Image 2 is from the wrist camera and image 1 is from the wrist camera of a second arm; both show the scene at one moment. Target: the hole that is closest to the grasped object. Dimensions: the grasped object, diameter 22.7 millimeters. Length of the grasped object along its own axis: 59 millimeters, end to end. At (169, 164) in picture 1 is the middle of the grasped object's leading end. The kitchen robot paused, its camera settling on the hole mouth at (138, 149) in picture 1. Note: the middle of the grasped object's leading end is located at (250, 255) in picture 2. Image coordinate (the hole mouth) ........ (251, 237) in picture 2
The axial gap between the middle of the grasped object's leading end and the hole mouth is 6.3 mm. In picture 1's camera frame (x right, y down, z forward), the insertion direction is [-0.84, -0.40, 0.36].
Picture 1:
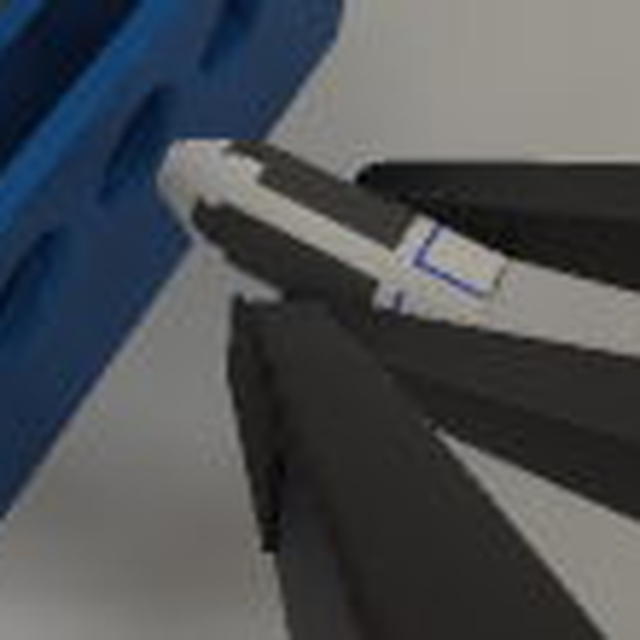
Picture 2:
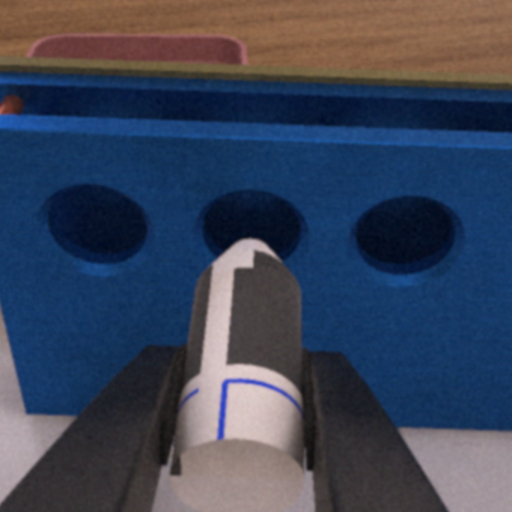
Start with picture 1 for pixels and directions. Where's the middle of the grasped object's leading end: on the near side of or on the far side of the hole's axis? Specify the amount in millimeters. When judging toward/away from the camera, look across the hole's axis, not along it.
0 mm
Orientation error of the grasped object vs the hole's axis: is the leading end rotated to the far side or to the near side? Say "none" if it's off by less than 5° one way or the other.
none
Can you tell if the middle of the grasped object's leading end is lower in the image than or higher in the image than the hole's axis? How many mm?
0 mm
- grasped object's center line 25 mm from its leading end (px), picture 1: (294, 228)
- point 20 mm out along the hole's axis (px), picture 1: (236, 199)
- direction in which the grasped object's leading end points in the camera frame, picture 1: [-0.84, -0.40, 0.36]
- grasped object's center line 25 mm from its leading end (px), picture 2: (245, 334)
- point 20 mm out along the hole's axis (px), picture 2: (247, 296)
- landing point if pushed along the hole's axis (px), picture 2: (251, 237)
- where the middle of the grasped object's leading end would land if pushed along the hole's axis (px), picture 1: (138, 149)
